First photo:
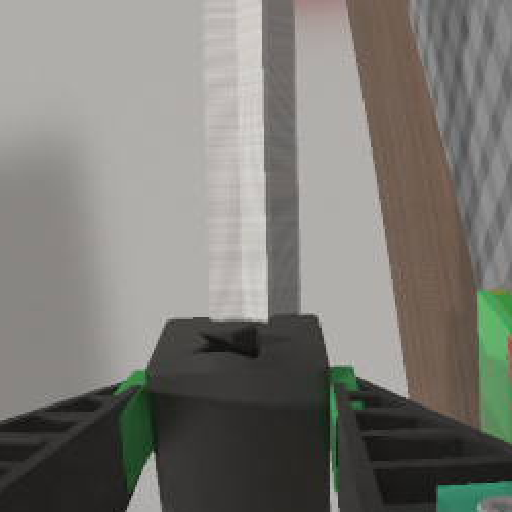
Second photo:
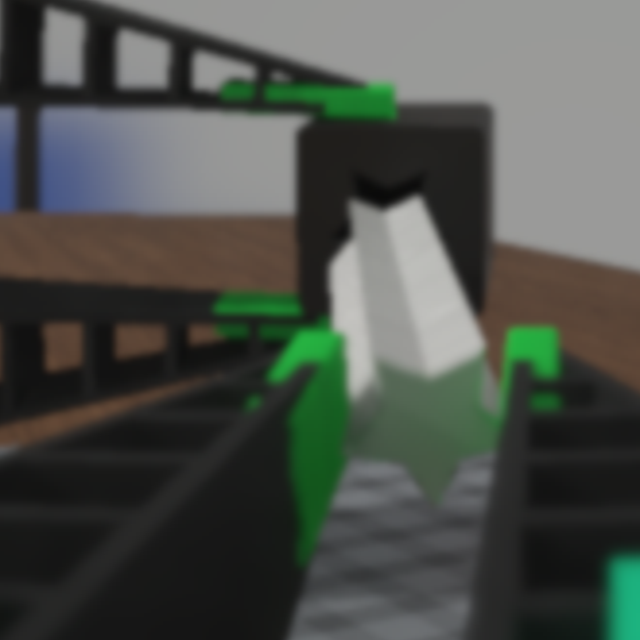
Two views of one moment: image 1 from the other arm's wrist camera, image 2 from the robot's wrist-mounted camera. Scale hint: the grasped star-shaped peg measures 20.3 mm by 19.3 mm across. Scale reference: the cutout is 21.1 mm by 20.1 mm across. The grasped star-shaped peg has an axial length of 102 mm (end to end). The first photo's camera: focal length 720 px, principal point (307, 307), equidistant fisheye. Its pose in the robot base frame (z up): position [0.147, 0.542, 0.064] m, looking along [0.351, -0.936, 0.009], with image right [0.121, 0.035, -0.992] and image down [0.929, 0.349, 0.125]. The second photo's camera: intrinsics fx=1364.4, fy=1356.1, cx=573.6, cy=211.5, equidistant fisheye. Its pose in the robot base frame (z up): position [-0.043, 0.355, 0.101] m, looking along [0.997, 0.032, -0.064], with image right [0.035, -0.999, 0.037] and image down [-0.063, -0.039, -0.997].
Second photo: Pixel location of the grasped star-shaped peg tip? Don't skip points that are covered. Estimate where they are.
(386, 244)

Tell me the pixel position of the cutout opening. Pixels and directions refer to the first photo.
(239, 340)

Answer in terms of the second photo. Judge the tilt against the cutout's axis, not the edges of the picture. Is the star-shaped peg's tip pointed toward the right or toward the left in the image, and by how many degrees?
Toward the left, 9.3°

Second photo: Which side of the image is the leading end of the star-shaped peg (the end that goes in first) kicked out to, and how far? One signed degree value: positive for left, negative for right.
9.3°

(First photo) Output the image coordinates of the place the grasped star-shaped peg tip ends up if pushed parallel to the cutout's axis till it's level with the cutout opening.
(253, 340)

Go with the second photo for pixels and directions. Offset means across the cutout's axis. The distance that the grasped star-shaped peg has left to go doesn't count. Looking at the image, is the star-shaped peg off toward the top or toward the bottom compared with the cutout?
It's off toward the bottom of the image.

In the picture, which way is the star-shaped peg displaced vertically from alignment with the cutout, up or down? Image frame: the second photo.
Down

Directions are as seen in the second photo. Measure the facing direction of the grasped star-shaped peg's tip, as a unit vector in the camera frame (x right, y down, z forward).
[-0.18, -0.17, 0.97]

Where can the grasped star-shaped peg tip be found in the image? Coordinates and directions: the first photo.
(252, 316)

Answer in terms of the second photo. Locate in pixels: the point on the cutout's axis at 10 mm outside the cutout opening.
(382, 232)

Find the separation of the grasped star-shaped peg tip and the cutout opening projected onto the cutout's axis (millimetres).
5.5

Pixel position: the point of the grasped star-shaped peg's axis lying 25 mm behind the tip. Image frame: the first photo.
(248, 199)

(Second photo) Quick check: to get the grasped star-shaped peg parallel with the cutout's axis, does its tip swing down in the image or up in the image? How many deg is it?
0.4 deg down

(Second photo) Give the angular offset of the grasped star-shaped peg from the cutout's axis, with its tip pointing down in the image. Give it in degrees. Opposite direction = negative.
-0.4

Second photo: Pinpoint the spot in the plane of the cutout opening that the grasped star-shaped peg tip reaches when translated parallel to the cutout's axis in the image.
(389, 238)

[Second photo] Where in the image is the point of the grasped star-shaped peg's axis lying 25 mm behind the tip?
(393, 273)

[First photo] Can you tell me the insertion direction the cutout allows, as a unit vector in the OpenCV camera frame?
[0.02, 0.96, 0.29]

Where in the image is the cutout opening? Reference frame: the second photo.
(389, 222)
